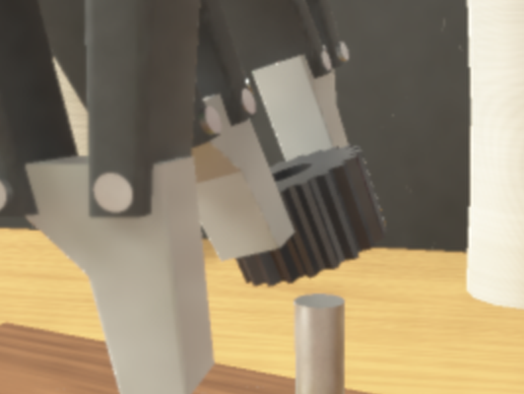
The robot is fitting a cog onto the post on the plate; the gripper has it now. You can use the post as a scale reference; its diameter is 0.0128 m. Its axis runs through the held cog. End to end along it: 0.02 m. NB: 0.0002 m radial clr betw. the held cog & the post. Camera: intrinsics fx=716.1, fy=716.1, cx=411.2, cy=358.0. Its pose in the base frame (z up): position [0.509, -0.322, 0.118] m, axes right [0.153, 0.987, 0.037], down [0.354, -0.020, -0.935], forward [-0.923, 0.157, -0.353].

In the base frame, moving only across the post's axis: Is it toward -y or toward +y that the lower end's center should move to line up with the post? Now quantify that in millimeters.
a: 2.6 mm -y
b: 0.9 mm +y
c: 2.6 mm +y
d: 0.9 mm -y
b
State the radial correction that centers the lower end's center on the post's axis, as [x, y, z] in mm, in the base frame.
[1.0, 0.9, 0.0]
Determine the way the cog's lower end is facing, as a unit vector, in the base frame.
[-0.07, 0.34, -0.94]
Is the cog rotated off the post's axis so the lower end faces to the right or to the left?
Right
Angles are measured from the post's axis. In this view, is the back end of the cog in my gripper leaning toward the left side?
Yes
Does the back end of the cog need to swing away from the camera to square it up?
Yes
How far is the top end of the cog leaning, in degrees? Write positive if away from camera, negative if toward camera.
-4.6°
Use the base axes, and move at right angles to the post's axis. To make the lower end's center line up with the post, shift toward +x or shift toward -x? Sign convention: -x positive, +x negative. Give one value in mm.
-1.0
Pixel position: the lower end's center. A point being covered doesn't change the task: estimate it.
(315, 252)
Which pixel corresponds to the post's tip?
(319, 300)
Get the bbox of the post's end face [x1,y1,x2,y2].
[294, 293, 345, 307]
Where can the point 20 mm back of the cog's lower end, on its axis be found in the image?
(285, 174)
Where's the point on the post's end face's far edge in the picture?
(319, 293)
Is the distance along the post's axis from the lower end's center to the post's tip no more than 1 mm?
No
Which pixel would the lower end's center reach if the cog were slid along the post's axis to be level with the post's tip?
(316, 299)
